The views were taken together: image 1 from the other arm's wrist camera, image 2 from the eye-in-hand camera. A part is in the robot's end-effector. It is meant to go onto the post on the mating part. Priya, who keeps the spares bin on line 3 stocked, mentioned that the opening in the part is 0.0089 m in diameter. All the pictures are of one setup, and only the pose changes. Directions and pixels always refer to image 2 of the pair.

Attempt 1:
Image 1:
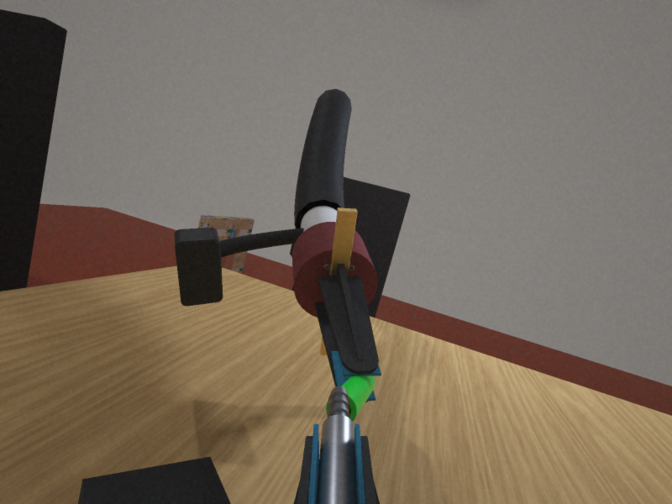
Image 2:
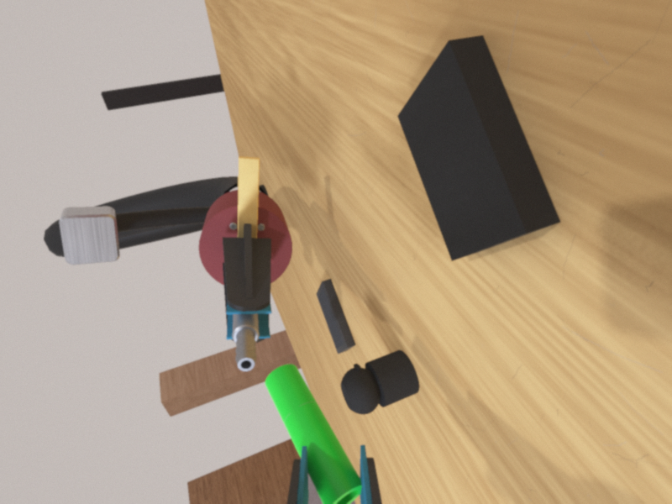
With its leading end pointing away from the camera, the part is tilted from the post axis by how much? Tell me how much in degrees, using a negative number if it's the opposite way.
-16
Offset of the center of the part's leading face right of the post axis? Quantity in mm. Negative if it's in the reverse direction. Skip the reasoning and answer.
13.4
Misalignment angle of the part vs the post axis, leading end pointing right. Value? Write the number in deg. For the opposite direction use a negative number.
-19
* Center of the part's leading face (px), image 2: (281, 375)
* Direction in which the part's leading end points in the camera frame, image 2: [-0.50, -0.58, 0.64]

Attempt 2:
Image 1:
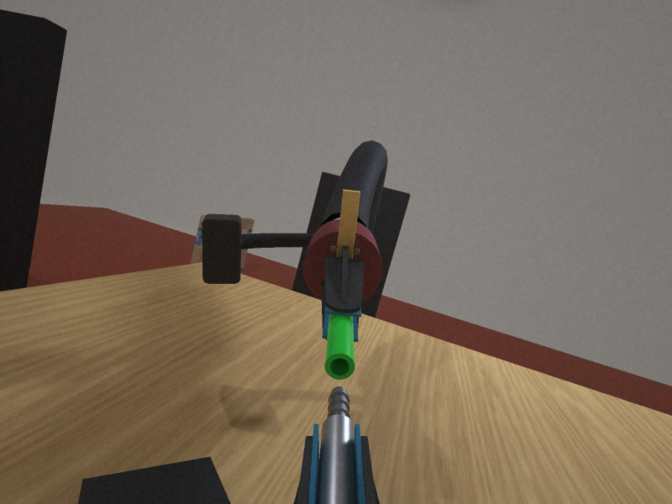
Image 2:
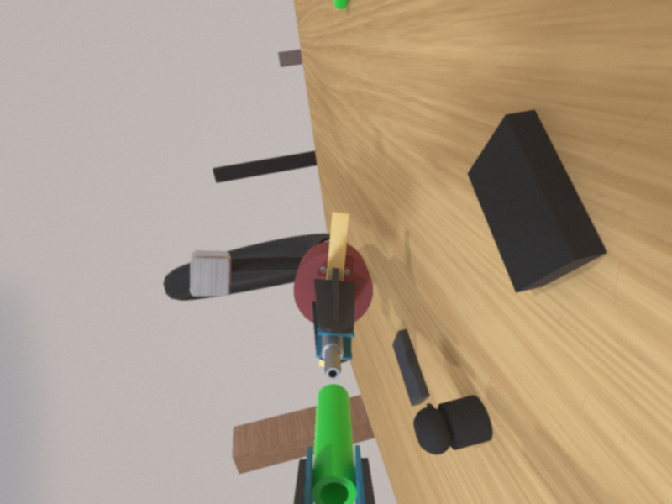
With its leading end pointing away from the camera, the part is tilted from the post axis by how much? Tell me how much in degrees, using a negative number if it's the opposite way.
0
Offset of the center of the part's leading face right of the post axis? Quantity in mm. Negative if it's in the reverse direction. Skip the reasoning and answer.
0.0
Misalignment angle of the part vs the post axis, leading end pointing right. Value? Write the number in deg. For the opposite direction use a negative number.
0
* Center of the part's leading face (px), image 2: (333, 397)
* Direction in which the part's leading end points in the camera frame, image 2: [-0.02, -0.24, 0.97]

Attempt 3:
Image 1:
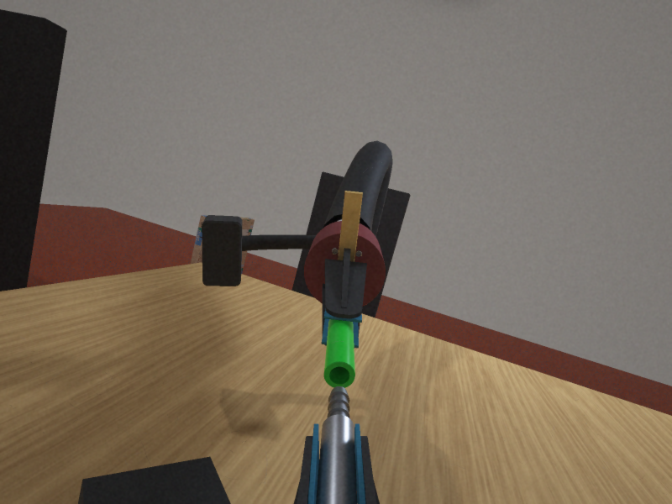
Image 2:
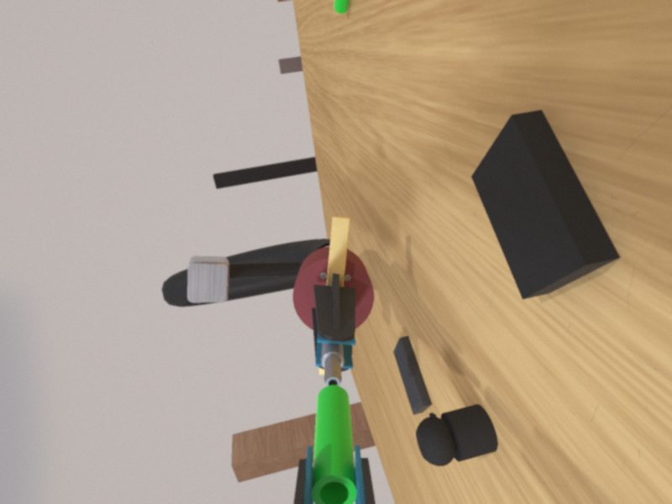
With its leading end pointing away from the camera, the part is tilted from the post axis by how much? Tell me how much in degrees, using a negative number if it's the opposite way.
0
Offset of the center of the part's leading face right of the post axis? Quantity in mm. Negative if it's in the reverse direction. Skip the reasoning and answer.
-0.1
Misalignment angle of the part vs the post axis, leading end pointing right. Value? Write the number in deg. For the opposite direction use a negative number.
0
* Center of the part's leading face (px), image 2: (333, 399)
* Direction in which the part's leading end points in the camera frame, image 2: [-0.02, -0.23, 0.97]
